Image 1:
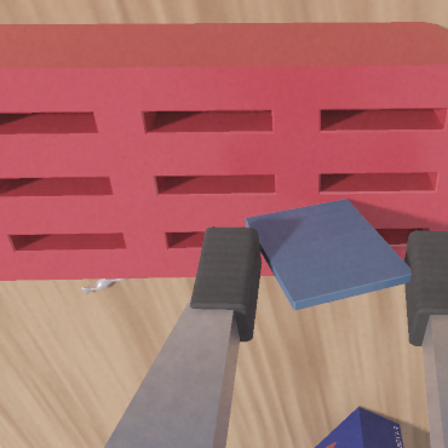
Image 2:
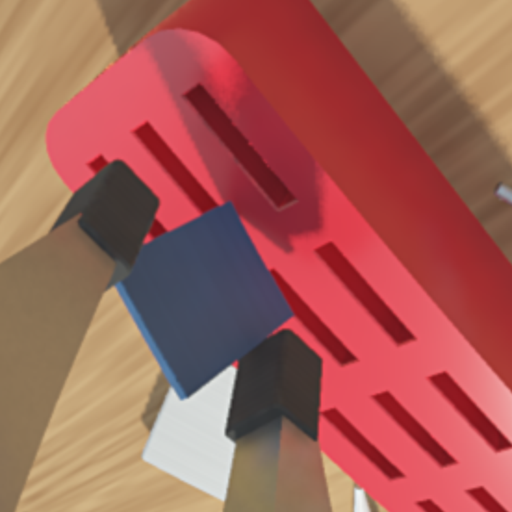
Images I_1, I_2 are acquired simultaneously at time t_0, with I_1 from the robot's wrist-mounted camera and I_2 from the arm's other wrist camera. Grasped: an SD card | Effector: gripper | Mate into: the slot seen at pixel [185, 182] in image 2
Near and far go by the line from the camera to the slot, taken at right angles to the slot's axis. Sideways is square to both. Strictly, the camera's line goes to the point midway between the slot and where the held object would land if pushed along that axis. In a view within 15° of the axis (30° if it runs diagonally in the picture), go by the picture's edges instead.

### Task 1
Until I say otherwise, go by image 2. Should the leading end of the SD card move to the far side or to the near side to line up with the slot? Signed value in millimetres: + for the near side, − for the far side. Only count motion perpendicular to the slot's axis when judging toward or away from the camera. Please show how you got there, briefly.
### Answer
Image 2: leading end at (258, 259), slot at (185, 182)
Image 1: leading end at (297, 211), slot at (378, 183)
Let g be the gap along the axis, d the offset away from image 2's camera, and s the offset to the right in image 2
s ≈ 19.0 mm
In image 2 it looks 3.1 mm out along the axis: 0.69 g + 0.72 d - 0.07 s = 3.1
In image 1 it looks 1.2 mm out along the axis: 0.48 g - 0.87 d + 0.06 s = 1.2
Solving: g = 4.1 mm, d = 2.2 mm
Answer: 2.2

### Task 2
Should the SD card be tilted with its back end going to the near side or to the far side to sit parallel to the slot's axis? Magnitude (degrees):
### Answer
Far side, 6 degrees
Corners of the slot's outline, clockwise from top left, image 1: (320, 175), (438, 173), (435, 191), (320, 192)
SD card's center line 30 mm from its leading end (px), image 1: (351, 285)
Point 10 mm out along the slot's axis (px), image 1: (384, 205)
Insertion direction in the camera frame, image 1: [-0.03, -0.62, 0.78]
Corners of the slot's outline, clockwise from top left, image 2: (131, 132), (146, 121), (239, 230), (223, 238)
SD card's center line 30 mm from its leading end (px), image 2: (152, 327)
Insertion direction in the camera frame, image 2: [0.21, -0.46, 0.86]
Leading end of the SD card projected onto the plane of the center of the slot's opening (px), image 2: (266, 246)
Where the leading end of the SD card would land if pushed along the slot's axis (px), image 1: (297, 202)

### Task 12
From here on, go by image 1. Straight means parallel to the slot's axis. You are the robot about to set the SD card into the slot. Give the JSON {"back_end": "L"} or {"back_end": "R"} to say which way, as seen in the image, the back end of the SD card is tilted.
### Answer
{"back_end": "R"}

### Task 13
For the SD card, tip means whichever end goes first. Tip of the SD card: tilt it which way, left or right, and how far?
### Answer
19° to the right
